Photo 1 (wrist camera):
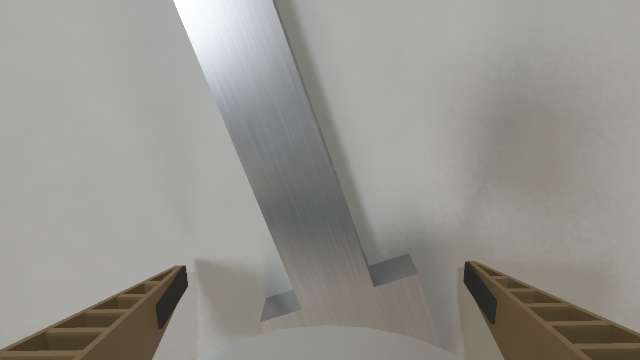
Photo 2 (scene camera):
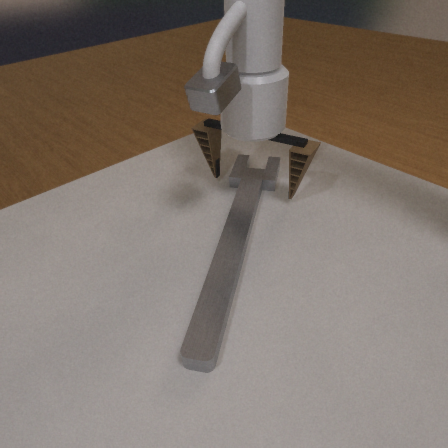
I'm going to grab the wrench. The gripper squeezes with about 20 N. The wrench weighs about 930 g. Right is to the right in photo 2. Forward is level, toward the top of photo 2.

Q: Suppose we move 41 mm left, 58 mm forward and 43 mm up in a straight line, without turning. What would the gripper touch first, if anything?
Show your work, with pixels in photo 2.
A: Path of the gripper's tip: [252, 186] to [215, 130]
Height above the table: 9 mm to 52 mm
Nothing is in the way.
Answer: Nothing
